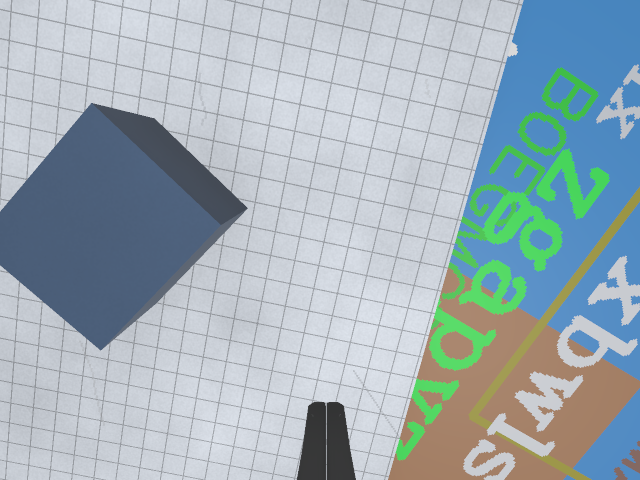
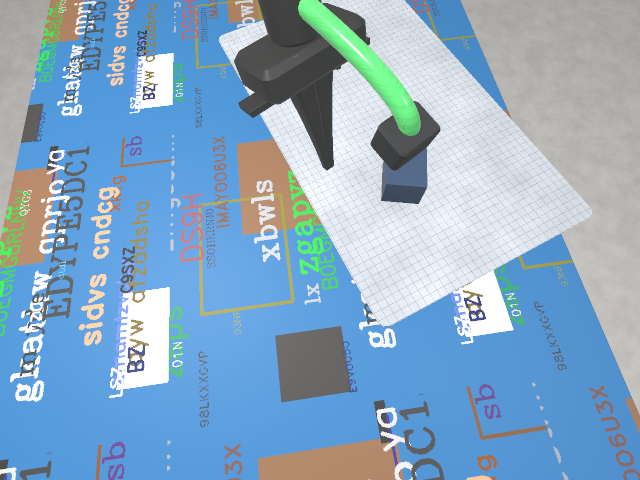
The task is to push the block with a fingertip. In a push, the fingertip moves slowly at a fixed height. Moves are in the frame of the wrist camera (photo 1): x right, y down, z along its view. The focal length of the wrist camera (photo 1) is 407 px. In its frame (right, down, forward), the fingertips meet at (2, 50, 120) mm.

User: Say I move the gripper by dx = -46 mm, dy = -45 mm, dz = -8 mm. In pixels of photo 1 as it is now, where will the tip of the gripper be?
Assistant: (160, 259)

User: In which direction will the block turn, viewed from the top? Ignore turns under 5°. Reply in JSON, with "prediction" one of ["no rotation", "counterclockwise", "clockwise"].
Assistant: {"prediction": "no rotation"}
